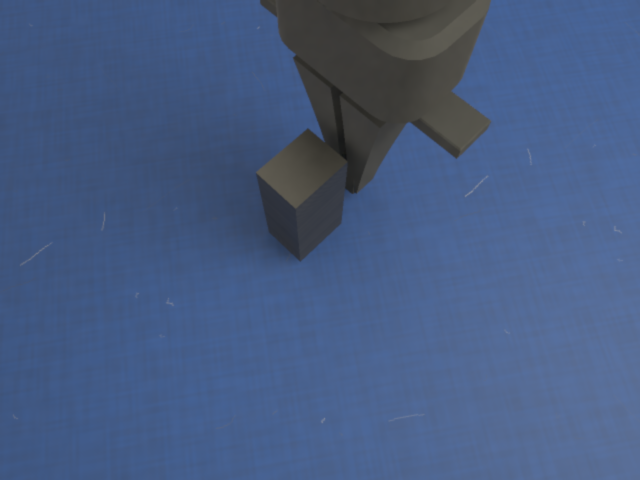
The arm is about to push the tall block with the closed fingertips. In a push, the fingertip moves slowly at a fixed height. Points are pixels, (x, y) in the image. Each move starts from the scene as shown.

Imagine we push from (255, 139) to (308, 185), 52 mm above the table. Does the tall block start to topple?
Yes

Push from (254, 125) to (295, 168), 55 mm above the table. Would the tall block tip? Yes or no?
Yes
